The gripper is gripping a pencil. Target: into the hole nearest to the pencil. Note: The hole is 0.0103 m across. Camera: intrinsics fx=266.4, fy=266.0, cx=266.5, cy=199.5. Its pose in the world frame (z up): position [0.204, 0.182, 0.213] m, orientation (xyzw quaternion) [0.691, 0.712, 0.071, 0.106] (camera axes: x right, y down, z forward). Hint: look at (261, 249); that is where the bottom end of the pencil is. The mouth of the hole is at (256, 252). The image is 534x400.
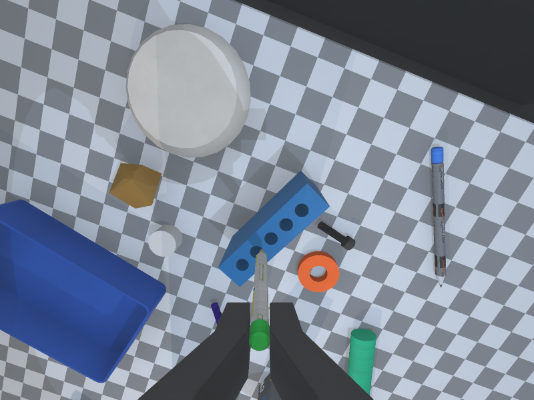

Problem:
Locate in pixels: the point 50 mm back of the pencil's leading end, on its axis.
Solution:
(261, 280)
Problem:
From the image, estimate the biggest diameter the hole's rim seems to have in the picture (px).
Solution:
13 px
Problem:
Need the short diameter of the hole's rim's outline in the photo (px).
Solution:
12 px
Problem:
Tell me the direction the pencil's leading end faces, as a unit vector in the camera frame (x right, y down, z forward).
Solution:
[-0.01, -0.18, 0.98]
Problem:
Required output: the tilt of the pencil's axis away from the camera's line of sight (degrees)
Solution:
21°
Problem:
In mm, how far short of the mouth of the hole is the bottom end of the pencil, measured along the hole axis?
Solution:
0.2 mm
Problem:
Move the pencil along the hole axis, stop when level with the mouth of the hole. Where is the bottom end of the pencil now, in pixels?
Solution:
(261, 249)
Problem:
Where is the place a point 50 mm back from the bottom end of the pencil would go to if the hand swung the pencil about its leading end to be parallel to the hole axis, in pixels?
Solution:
(255, 285)
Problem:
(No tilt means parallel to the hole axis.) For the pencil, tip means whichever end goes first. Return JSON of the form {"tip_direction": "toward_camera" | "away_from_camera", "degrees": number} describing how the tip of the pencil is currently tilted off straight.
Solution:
{"tip_direction": "away_from_camera", "degrees": 5}
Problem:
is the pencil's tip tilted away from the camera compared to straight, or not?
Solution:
yes
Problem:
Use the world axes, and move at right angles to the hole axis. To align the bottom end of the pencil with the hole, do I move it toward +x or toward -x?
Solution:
+x
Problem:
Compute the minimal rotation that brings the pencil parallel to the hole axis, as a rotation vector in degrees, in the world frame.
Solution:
[3, 4, 0]
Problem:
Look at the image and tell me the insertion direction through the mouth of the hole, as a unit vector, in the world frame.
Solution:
[0.00, 0.00, -1.00]
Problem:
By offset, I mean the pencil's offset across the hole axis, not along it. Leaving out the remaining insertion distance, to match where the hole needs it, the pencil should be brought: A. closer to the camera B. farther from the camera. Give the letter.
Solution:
B
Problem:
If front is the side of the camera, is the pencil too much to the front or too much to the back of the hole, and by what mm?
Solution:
Too much to the front, 3.3 mm.
